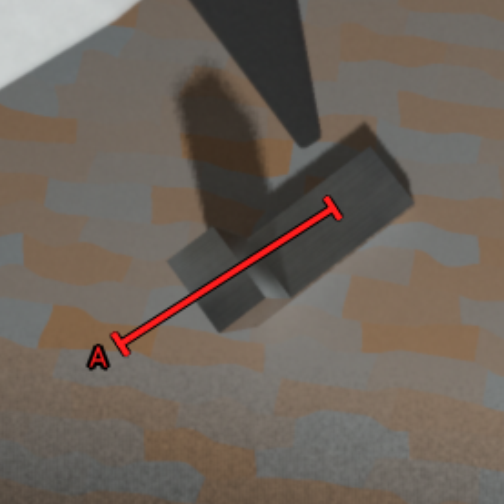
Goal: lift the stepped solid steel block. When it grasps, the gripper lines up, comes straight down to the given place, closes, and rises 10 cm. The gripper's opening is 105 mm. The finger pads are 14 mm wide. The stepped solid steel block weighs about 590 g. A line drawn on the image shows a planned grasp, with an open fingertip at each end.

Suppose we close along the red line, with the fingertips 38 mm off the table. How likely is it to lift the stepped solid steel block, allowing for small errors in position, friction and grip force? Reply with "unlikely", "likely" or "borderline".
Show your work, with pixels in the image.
Open fingertips: (120, 344) and (332, 208)
Way in: clear.
The fingers overlap it by 24 mm from their tips.
Width at the pads: 23 mm
Once gripped, the pads press on it head-on.
Weight: about 590 g
Center of mass: (274, 258), 17 mm horizontally from the middle of where it's gripped
The pads can hold that.
Answer: likely
